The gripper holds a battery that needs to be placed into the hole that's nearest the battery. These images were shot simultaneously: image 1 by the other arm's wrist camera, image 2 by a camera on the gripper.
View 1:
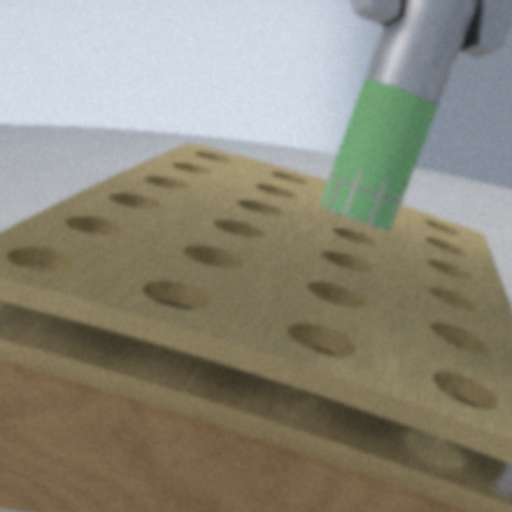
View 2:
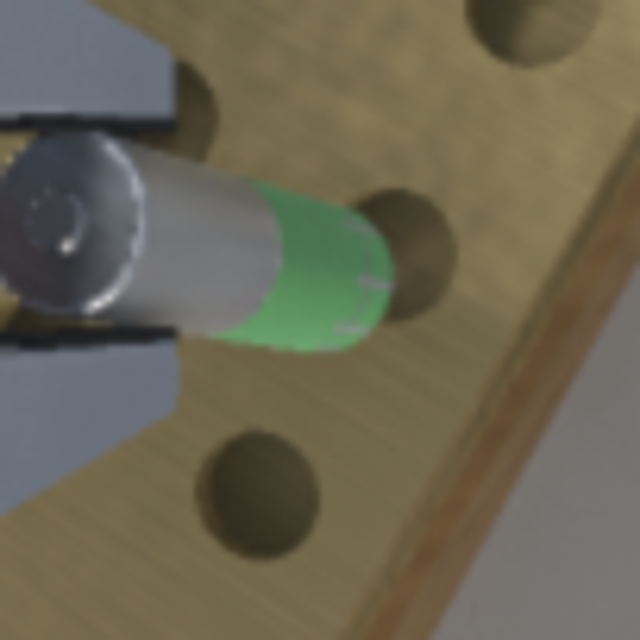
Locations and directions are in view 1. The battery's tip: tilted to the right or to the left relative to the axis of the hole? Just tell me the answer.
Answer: left

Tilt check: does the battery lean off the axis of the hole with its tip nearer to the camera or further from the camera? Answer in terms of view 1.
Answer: nearer

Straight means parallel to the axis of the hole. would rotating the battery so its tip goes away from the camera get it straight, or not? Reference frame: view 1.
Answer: yes

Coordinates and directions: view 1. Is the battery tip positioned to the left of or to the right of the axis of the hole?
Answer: left

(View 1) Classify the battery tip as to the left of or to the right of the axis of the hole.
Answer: left

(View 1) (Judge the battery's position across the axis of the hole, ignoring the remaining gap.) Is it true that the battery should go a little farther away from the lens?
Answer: Yes

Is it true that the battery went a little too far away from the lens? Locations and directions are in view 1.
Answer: No
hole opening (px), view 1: (322, 339)
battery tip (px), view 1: (354, 217)
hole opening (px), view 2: (390, 254)
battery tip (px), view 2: (323, 278)
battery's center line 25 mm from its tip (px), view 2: (208, 253)
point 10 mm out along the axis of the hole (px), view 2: (364, 256)
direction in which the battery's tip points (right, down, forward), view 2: [0.51, 0.09, 0.86]
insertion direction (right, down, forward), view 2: [0.42, -0.02, 0.91]
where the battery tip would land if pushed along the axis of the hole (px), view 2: (396, 271)
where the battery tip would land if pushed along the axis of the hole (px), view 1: (315, 339)

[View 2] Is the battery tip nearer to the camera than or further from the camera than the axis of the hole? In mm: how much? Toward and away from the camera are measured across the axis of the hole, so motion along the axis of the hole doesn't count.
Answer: 0.6 mm nearer
